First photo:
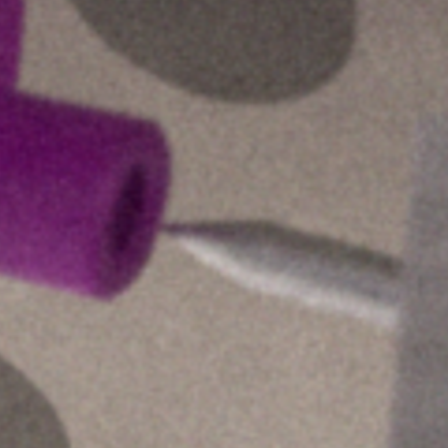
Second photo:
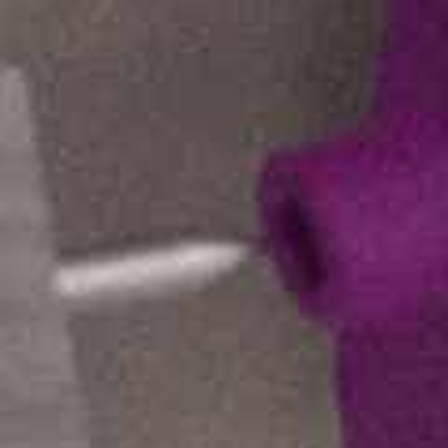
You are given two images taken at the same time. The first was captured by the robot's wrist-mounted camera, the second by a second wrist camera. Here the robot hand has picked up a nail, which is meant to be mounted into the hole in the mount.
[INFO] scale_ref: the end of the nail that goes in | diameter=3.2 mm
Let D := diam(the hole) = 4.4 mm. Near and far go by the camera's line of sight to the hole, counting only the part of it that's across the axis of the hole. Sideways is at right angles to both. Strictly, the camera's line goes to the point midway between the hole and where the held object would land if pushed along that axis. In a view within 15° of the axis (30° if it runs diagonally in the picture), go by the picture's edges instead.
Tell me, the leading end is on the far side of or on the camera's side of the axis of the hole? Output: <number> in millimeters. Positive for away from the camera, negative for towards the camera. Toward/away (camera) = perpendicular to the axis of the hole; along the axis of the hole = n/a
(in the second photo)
-0.5
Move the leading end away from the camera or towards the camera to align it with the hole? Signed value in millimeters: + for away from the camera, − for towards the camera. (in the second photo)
0.5
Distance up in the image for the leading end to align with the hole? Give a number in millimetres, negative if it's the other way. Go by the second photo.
-0.2
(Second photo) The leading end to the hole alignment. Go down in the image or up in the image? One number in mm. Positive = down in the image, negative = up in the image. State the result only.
0.2
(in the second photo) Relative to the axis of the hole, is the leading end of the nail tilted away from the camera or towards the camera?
Away
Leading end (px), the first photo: (164, 226)
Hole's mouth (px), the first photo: (136, 210)
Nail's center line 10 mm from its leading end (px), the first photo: (356, 282)
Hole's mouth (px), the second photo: (295, 242)
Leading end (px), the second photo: (269, 245)
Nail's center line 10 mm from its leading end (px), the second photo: (85, 278)
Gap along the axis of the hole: 1.5 mm
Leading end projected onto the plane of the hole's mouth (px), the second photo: (297, 237)
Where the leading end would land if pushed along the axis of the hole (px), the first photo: (136, 220)
